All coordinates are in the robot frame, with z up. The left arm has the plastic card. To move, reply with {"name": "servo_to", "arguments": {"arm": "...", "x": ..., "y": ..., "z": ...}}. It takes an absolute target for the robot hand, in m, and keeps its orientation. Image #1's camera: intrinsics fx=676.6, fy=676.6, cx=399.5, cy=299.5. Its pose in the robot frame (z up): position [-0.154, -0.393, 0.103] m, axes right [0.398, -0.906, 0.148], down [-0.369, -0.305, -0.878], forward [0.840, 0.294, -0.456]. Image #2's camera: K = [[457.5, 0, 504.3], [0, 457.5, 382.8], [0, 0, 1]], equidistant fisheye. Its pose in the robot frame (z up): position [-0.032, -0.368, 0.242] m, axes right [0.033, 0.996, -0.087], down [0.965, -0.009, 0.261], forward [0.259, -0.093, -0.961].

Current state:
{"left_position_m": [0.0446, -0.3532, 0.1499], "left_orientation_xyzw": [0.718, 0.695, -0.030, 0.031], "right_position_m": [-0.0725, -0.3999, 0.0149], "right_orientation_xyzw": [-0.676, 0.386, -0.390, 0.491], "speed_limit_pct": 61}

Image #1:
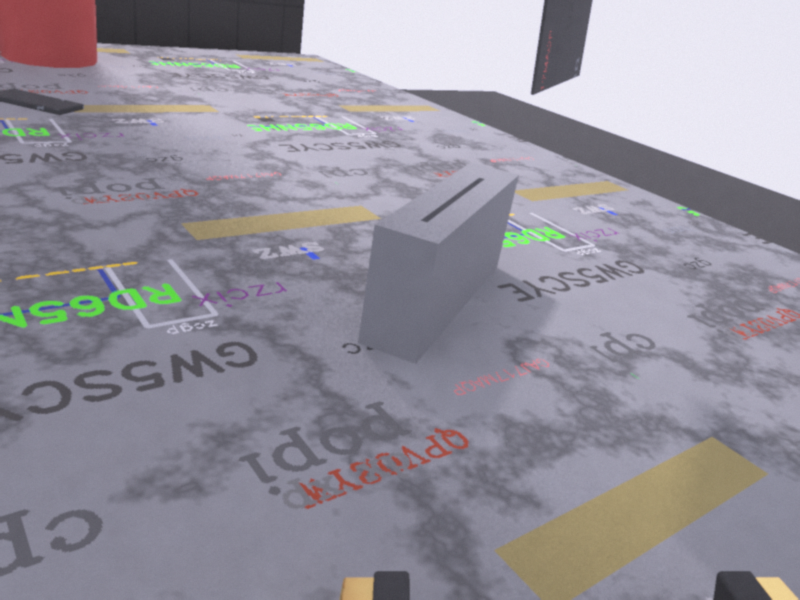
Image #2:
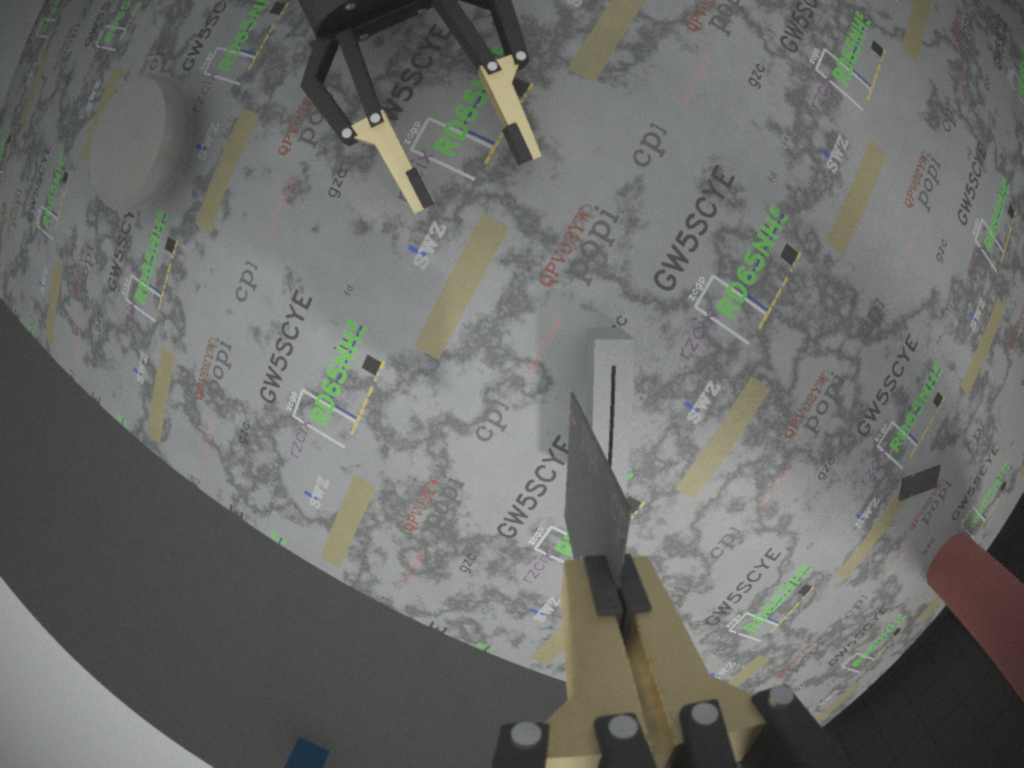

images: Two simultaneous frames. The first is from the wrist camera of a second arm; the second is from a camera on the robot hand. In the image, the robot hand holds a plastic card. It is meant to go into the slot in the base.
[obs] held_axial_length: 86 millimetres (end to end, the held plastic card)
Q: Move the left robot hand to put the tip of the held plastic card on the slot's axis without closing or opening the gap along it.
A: {"name": "servo_to", "arguments": {"arm": "left", "x": 0.0443, "y": -0.3308, "z": 0.1499}}

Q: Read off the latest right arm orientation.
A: [-0.676, 0.386, -0.390, 0.491]

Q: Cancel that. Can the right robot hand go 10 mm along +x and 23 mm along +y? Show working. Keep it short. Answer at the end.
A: Now at [-0.0725, -0.3999, 0.0149]
Move by [0.0100, 0.0230, 0.0000]
x: -0.0725 + 0.0100 = -0.0625
y: -0.3999 + 0.0230 = -0.3769
z: 0.0149 + 0.0000 = 0.0149
=> {"name": "servo_to", "arguments": {"arm": "right", "x": -0.0625, "y": -0.3769, "z": 0.0149}}
